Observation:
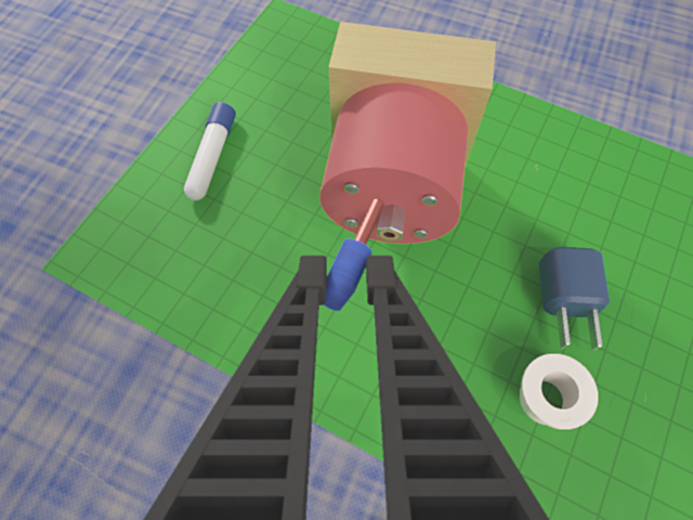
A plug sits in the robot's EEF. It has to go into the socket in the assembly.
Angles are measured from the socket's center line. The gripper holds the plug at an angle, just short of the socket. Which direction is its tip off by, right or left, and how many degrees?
Right, 12.7 degrees
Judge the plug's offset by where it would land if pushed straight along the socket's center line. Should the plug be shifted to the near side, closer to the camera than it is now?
No
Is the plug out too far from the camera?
No
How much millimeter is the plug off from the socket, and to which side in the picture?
5 mm to the left
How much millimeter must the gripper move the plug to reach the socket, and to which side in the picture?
5 mm to the right
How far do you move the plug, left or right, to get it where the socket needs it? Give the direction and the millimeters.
5 mm right
